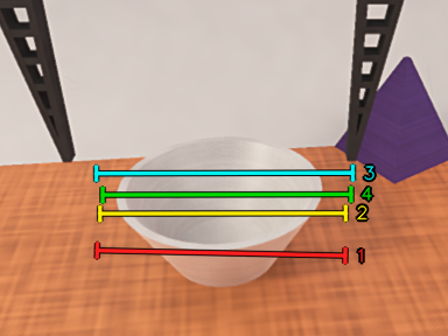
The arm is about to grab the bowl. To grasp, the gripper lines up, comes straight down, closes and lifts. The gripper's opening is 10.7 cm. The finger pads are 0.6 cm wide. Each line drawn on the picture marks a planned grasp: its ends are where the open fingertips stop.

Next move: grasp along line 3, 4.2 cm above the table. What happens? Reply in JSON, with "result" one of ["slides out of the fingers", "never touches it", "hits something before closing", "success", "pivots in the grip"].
{"result": "never touches it"}
